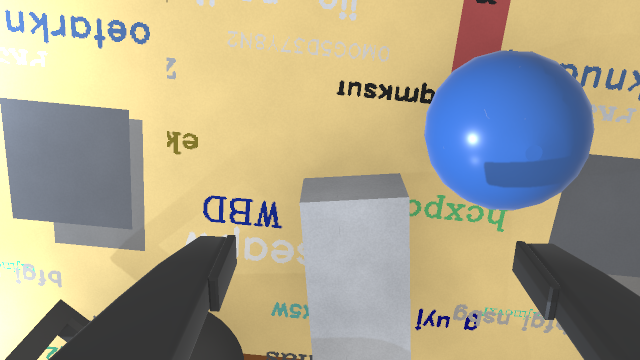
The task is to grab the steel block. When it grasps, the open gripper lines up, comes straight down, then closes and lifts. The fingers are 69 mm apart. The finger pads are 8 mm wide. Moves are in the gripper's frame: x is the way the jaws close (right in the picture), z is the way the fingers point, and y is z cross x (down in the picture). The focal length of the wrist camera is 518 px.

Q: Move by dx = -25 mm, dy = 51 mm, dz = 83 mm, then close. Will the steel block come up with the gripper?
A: No.

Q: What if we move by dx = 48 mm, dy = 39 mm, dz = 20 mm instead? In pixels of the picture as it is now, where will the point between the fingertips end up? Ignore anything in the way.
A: (519, 339)

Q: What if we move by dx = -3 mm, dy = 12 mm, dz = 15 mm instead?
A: (356, 265)

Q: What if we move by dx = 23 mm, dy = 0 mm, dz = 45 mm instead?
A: (432, 191)
